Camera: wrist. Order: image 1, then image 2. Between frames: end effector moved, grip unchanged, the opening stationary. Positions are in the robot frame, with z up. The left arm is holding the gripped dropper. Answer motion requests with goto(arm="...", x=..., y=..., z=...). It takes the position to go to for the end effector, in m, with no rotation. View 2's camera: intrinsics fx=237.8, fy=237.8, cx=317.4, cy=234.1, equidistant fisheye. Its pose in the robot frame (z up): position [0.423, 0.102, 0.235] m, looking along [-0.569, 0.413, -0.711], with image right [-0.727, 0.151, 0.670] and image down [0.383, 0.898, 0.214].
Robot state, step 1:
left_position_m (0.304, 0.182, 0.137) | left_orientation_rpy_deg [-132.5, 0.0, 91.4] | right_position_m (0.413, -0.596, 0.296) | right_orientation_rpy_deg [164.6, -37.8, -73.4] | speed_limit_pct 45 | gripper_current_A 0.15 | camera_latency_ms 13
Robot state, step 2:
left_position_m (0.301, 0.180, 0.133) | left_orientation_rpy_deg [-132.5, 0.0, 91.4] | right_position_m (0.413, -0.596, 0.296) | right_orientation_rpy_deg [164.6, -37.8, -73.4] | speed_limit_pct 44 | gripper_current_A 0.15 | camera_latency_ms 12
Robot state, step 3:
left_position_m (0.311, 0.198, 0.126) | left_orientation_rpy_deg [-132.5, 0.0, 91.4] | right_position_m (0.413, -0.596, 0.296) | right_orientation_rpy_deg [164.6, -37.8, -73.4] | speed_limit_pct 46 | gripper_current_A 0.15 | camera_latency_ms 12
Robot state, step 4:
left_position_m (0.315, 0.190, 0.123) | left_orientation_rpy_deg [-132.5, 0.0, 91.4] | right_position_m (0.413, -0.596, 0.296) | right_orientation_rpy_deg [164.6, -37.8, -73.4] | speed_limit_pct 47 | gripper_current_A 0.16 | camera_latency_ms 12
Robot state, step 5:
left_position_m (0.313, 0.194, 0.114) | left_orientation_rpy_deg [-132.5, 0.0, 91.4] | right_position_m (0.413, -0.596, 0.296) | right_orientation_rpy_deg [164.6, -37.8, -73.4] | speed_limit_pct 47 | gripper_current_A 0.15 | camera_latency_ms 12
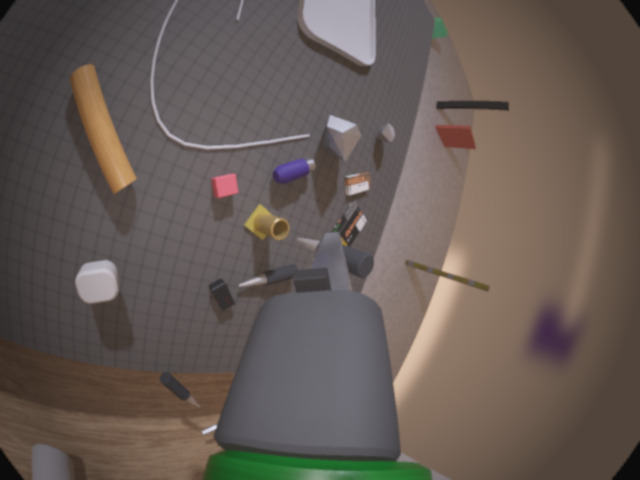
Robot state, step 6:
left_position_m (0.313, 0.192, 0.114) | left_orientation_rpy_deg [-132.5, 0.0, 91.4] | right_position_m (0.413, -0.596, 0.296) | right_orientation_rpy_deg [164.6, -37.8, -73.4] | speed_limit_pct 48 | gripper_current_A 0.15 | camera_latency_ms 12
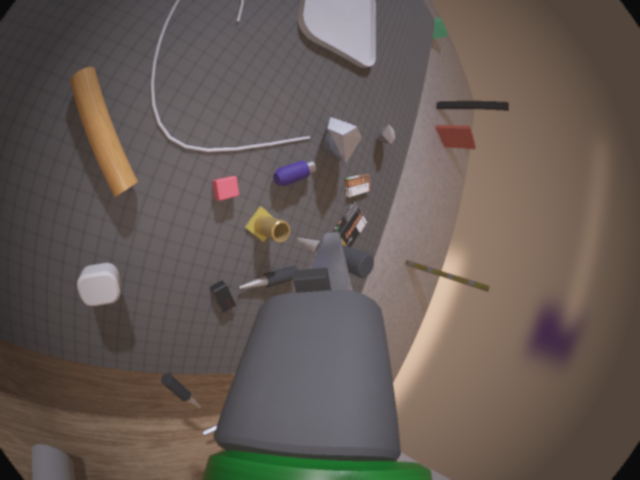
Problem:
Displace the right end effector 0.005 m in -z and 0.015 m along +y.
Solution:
goto(arm="right", x=0.413, y=-0.581, z=0.291)

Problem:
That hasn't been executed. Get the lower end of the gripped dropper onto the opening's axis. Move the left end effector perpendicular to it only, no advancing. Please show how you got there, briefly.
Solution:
Now at (0.313, 0.192, 0.114)
Move by (0.000, -0.001, 0.000)
x: 0.313 + 0.000 = 0.313
y: 0.192 - 0.001 = 0.191
z: 0.114 + 0.000 = 0.114
So: goto(arm="left", x=0.313, y=0.191, z=0.114)
